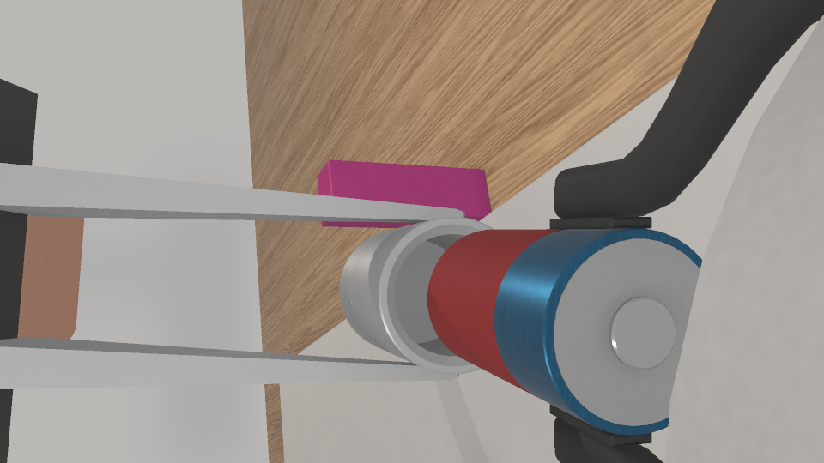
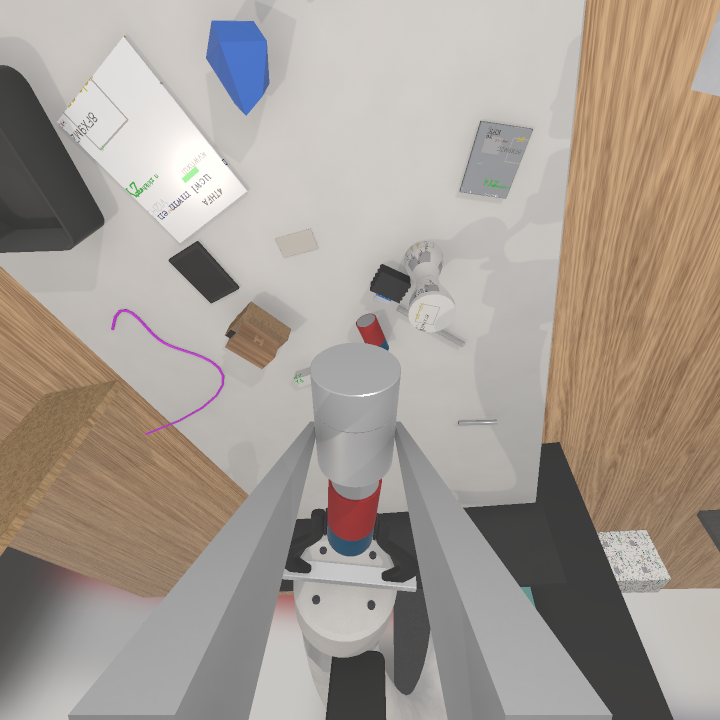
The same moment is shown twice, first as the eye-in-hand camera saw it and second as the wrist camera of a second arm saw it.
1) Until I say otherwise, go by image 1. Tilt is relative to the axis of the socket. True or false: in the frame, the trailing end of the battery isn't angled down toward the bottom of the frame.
False

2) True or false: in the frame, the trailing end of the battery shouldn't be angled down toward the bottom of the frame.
True

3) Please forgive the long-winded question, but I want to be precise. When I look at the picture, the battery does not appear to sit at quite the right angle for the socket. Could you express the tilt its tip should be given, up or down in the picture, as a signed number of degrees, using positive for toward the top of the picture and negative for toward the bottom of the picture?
-3.2°

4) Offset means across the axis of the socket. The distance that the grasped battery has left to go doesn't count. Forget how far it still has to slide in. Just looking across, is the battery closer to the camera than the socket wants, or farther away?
farther away

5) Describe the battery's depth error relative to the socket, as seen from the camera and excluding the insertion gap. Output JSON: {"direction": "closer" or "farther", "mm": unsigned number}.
{"direction": "farther", "mm": 1.1}
